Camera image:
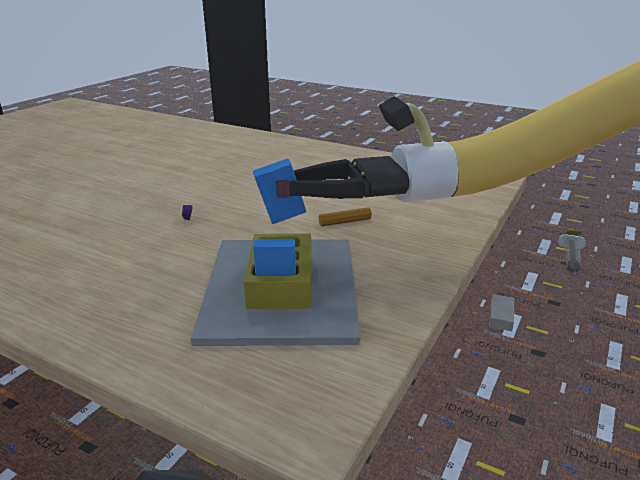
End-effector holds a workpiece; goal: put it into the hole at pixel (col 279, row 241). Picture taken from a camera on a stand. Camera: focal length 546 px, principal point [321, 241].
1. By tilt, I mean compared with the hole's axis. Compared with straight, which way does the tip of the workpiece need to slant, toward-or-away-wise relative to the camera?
Toward the camera
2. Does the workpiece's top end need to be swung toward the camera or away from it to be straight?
The top end needs to be swung away from the camera.
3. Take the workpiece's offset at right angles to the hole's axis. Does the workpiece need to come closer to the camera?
Yes.
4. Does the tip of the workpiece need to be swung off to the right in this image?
No.
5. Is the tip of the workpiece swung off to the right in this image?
Yes.
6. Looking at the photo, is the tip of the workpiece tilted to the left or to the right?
To the right.
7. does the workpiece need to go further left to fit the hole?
yes
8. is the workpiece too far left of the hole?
no
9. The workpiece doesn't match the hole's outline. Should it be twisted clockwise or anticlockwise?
clockwise
